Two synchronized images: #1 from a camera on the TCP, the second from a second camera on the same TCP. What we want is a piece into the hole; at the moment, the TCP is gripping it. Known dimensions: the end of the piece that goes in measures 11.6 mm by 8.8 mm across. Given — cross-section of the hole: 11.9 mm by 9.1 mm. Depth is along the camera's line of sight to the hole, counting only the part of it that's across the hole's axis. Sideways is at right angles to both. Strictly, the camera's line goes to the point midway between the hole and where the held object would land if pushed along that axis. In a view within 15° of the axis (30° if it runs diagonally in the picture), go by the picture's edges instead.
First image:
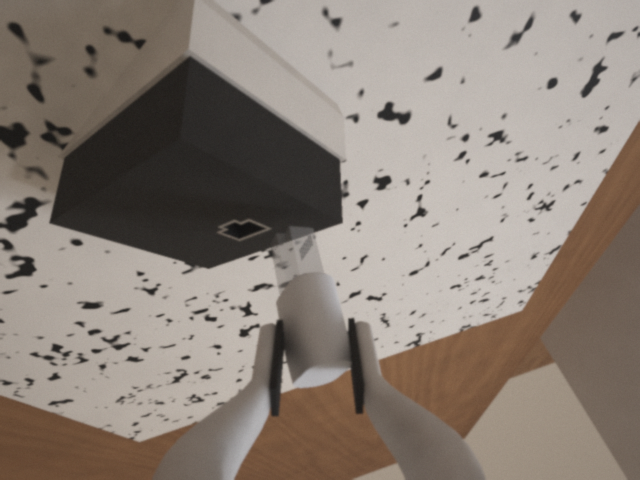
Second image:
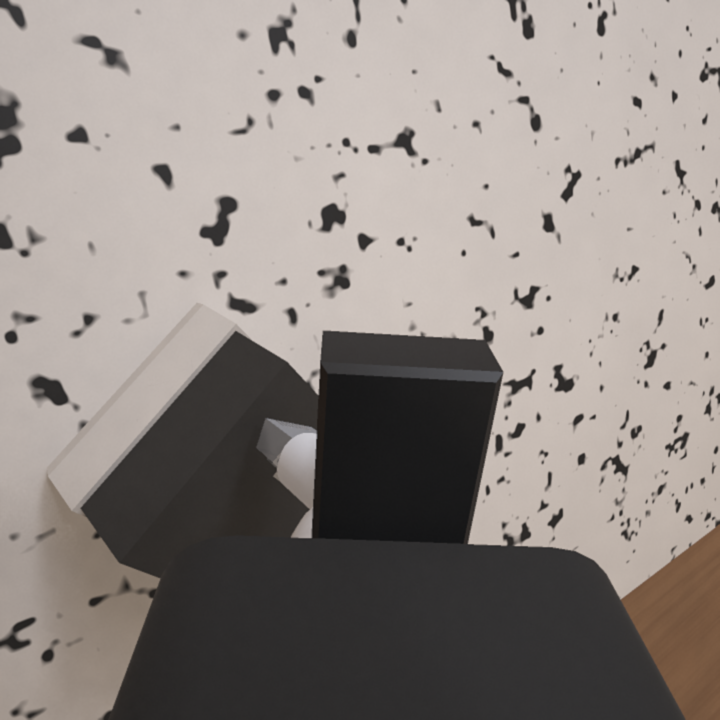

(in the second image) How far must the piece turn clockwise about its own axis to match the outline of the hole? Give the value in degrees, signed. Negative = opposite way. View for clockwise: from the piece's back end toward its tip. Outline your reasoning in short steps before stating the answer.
Across its tip, its midline runs from (277, 455) to (290, 417)
Matched to the hole, that would run from (270, 452) to (297, 421)
So it's rolled about 25° counterclockwise
So: 25

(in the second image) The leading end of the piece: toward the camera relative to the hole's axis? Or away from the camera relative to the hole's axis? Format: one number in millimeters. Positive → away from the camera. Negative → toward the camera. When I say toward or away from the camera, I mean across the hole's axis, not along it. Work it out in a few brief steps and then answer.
The second image: tip at (283, 436), hole at (297, 460)
The first image: tip at (292, 239), hole at (243, 230)
Let g be the gap along the axis, d the offset away from the second image's camera, and s the offset downward in the second image
s ≈ -2.4 mm
In the second image it looks -5.4 mm out along the axis: 0.78 g + 0.63 d + 0.01 s = -5.4
In the first image it looks 12.7 mm across the axis (right is positive): -0.62 d - 0.78 s = 12.7
Solving: g = 7.2 mm, d = -17.5 mm
So: -17.5

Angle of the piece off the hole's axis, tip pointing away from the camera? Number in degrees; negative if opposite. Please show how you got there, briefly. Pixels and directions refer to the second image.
If it were straight, the piece would be seen about 49° from end-on
It's seen about 33° from end-on
Its back end leans 49 - 33 = 16° toward the camera, so its tip points away from the camera
So: 16

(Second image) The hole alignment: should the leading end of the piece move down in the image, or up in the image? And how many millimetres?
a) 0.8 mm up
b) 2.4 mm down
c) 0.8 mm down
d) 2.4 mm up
b
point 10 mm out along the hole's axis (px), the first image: (242, 263)
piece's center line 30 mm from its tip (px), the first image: (316, 348)
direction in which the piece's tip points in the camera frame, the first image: [-0.22, -0.82, 0.53]
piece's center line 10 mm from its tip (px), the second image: (305, 453)
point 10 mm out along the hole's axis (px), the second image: (323, 480)
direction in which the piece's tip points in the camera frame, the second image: [-0.54, -0.22, 0.81]
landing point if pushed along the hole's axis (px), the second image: (265, 422)
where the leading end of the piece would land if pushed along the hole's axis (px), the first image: (292, 215)

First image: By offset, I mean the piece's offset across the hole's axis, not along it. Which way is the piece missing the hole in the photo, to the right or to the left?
It's missing it to the right.

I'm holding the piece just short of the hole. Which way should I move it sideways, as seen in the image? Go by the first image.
Left.
